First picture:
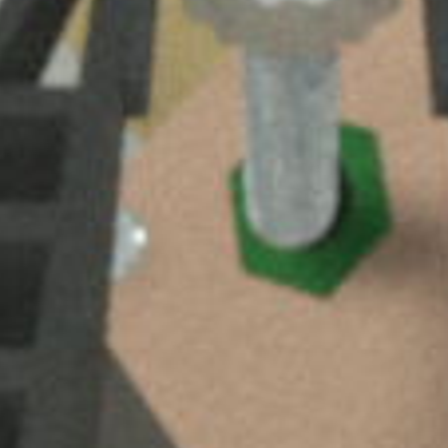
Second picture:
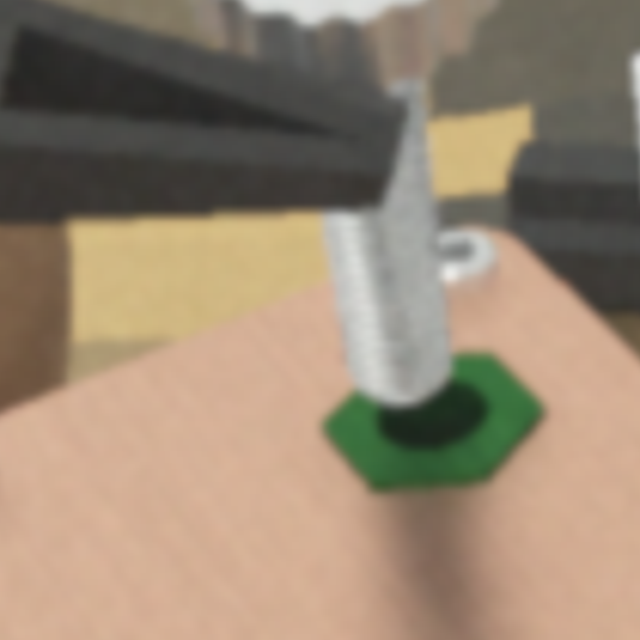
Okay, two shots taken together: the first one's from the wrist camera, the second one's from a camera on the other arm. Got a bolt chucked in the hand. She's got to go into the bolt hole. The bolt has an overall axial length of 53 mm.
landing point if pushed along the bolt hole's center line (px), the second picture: (409, 415)
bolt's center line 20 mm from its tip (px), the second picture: (378, 205)
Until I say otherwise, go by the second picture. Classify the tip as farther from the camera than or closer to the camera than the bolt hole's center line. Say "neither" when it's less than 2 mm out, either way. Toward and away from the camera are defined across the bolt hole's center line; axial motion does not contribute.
neither
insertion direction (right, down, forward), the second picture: [0.13, 0.83, 0.54]
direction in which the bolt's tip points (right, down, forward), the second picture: [0.05, 0.59, 0.80]
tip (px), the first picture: (290, 203)
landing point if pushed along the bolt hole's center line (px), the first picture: (309, 218)
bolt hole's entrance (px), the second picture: (432, 414)
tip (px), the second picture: (399, 360)
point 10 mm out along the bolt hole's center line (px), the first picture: (268, 168)
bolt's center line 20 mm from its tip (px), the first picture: (290, 97)
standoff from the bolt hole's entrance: 5 mm
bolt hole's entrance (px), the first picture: (307, 198)
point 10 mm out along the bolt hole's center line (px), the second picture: (413, 305)
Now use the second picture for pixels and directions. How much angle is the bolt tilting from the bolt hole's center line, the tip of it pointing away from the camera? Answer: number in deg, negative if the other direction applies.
21
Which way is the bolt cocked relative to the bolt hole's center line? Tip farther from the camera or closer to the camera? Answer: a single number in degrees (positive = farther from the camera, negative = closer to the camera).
21
